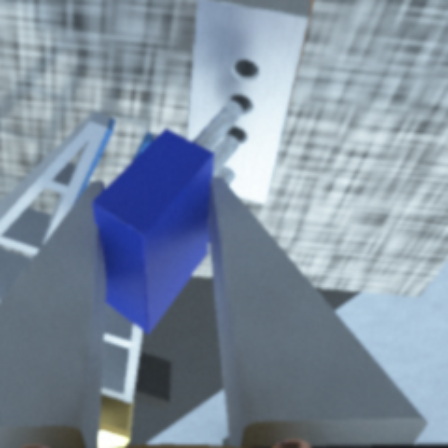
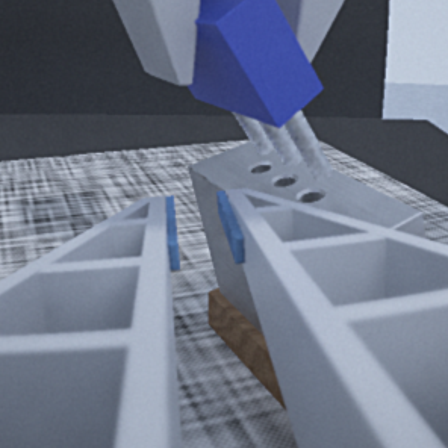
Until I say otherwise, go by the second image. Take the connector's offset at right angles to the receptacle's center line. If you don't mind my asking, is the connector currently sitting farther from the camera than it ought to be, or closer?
closer

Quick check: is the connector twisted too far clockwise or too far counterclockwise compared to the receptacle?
counterclockwise

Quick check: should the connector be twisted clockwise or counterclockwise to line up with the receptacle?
clockwise

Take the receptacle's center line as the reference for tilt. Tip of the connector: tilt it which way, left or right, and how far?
17° to the left

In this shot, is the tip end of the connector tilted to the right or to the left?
It's tilted to the right.

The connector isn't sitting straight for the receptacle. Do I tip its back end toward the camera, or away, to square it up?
Away

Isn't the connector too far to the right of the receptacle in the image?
Yes
